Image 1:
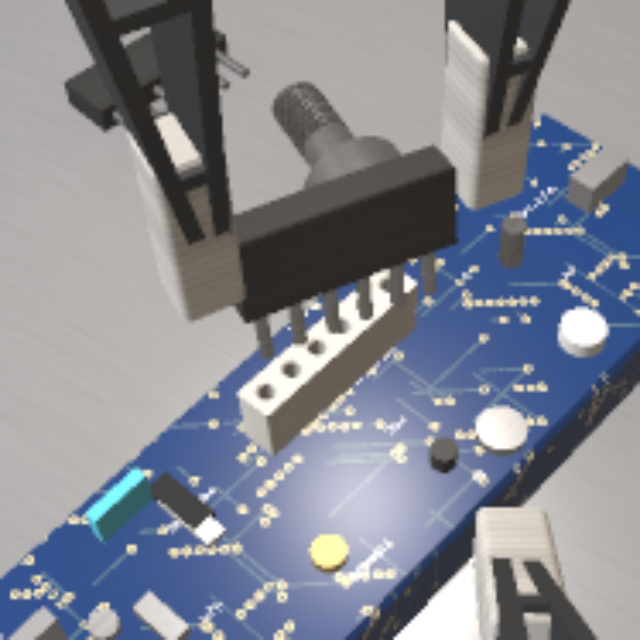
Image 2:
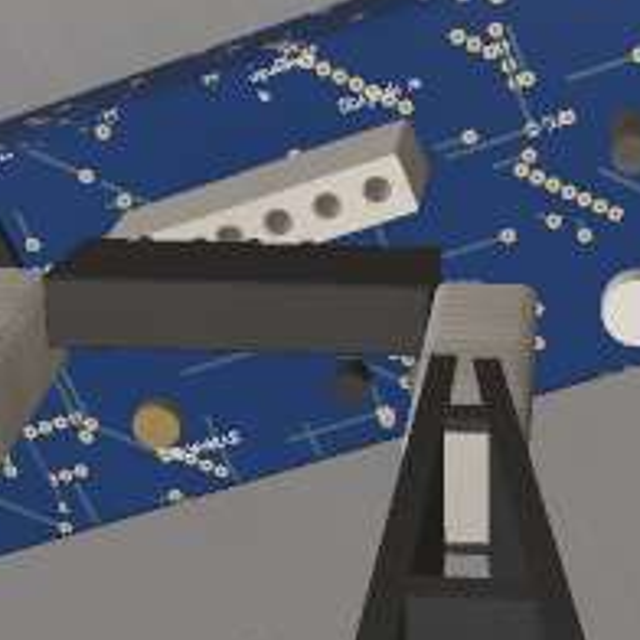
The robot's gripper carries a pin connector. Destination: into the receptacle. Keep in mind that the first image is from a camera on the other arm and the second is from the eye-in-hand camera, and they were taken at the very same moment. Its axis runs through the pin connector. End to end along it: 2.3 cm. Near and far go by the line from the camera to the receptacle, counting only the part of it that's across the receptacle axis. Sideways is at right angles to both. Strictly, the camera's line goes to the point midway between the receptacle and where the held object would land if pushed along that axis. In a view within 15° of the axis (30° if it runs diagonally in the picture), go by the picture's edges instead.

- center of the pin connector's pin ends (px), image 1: [349, 321]
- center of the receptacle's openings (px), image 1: [329, 335]
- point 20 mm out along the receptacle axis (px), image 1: [323, 242]
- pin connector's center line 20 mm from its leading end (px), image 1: [338, 211]
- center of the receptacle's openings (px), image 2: [254, 231]
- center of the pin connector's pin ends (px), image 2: [281, 249]
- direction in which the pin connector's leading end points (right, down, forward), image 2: [0.01, -0.32, 0.95]
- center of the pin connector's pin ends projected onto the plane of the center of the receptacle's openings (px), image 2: [285, 239]
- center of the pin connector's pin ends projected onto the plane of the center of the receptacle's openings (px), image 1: [350, 331]

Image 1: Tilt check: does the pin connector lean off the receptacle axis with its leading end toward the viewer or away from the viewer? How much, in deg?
toward, 8.4°

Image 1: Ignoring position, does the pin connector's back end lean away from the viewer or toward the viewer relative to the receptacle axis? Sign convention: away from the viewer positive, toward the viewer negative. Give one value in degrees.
8.4

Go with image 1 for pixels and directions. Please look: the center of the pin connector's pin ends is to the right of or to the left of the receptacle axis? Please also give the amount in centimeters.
right, 0.3 cm

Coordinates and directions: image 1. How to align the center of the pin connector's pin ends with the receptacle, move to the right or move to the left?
left

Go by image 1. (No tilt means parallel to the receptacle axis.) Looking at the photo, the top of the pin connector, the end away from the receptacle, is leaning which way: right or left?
left

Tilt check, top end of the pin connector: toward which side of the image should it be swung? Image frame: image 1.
Right

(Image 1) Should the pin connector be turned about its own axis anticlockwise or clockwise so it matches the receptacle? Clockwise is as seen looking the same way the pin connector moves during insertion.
anticlockwise

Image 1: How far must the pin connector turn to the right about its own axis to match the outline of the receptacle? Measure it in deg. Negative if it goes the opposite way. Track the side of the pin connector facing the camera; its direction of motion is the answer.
20.7

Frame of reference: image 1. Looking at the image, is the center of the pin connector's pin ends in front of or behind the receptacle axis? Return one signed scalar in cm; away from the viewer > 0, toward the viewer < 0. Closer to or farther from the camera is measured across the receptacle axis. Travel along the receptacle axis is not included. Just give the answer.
0.1
